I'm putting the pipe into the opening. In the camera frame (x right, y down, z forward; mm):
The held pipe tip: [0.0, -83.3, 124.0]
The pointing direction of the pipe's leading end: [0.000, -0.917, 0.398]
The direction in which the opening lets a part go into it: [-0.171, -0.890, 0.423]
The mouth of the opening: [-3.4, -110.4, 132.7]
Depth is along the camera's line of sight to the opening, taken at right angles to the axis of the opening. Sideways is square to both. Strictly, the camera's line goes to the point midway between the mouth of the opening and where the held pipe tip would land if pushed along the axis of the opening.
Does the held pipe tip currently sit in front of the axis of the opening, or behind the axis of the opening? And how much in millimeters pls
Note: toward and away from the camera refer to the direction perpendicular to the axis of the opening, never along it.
behind, 3.3 mm
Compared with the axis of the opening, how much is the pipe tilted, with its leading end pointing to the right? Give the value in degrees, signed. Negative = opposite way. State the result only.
10
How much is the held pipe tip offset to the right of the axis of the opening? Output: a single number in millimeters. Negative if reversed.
-2.5
